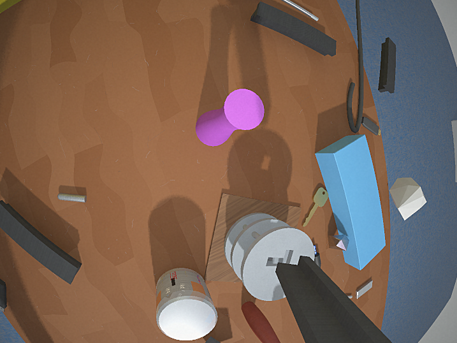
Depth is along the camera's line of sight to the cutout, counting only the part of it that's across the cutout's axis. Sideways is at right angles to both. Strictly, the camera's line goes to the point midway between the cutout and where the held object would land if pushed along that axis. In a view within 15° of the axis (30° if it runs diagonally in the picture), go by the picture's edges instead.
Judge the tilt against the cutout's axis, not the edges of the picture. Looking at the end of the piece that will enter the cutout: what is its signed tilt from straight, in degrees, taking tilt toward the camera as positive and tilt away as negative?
-17.4°

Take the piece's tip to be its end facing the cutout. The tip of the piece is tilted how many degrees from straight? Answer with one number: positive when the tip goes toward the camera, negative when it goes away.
-17.4°

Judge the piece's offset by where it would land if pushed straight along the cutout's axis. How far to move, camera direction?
5.8 mm away from the camera.

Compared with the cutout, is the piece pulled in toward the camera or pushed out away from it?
Pulled in

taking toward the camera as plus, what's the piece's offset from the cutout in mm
+5.8 mm

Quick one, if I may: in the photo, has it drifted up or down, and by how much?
Up, 1.8 mm

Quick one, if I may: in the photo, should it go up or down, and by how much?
Down, 1.8 mm
